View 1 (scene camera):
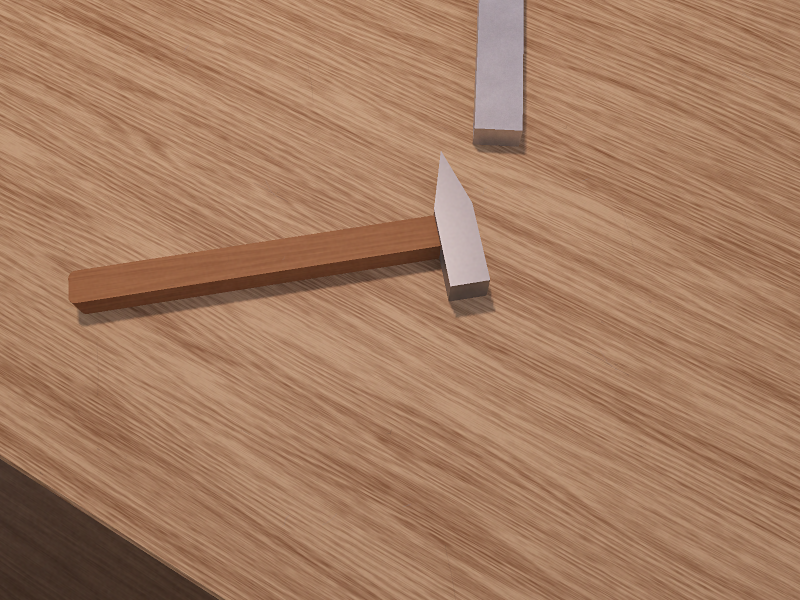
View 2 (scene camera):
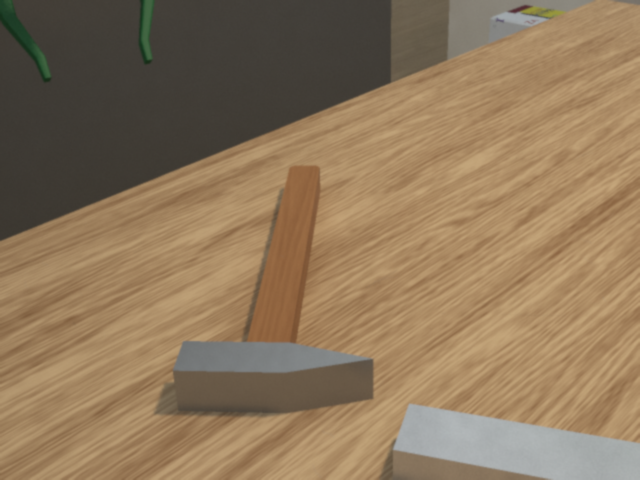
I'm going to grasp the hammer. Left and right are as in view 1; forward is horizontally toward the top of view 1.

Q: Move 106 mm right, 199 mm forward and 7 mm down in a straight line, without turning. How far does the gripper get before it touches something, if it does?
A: All the way
